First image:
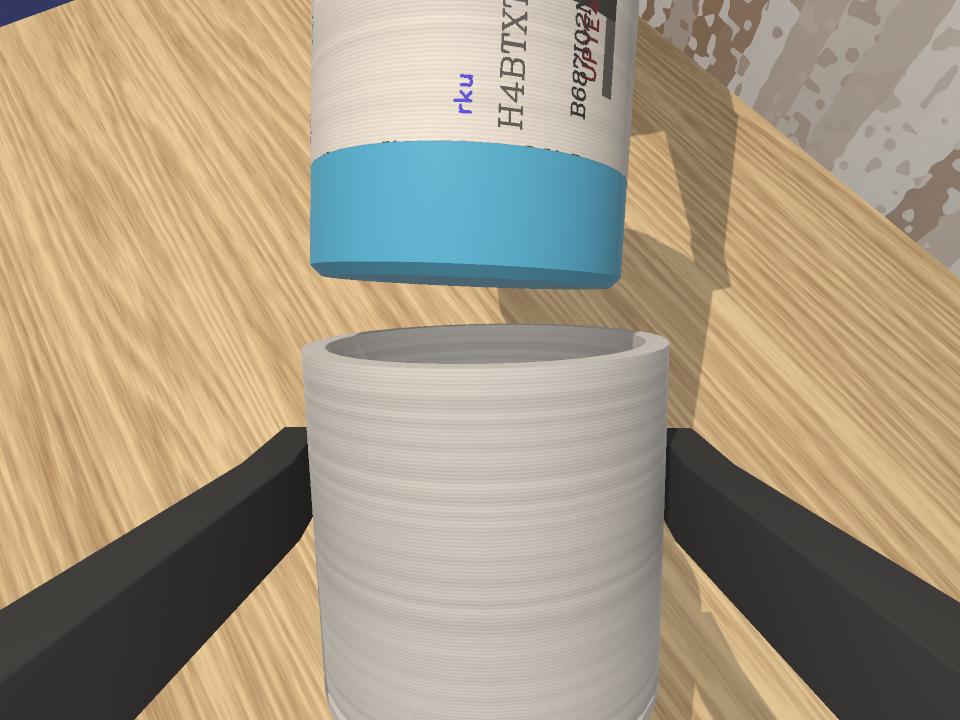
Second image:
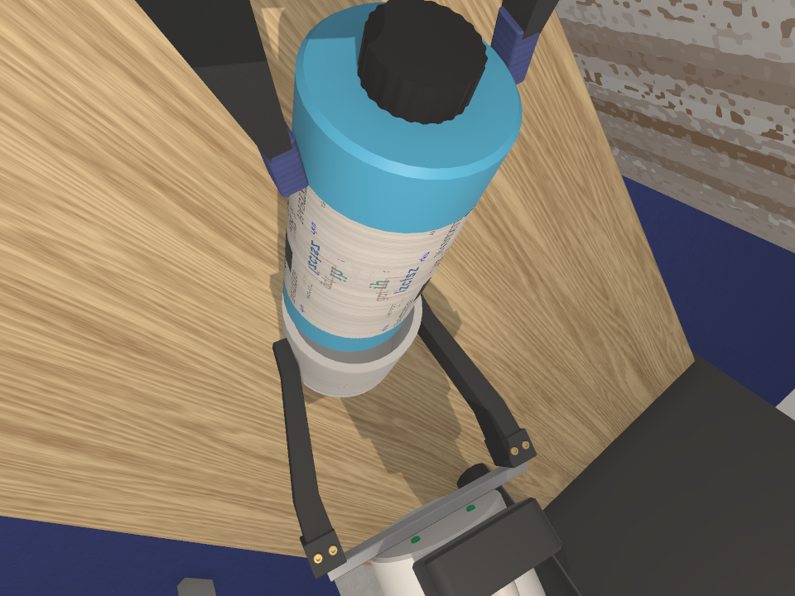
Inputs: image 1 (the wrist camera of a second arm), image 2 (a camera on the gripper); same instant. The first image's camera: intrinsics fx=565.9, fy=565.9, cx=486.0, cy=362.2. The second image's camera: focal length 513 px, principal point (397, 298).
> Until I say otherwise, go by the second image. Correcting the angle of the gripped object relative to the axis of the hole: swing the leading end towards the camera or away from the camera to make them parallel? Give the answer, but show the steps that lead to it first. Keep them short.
If it were straight, the gripped object would be seen about 22° from end-on
It's seen about 26° from end-on
Its rear end leans 26 - 22 = 4° away from the camera, so its leading end points towards the camera
Final answer: Away

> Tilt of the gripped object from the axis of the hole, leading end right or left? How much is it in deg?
Left, 1°
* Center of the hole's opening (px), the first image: (485, 339)
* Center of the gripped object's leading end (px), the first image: (466, 282)
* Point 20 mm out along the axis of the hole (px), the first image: (483, 244)
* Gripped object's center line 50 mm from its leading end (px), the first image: (475, 39)
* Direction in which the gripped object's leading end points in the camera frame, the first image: [-0.04, 0.99, 0.11]
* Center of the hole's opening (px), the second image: (353, 303)
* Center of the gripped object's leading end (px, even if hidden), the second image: (347, 292)
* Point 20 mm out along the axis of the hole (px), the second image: (358, 289)
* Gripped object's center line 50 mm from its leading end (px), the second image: (363, 243)
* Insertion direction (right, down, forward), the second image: [-0.19, 0.35, 0.92]
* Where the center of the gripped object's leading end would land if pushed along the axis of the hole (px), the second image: (345, 300)
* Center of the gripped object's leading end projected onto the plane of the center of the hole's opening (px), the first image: (468, 338)

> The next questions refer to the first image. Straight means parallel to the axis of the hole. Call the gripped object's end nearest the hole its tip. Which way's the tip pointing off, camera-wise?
Toward the camera.
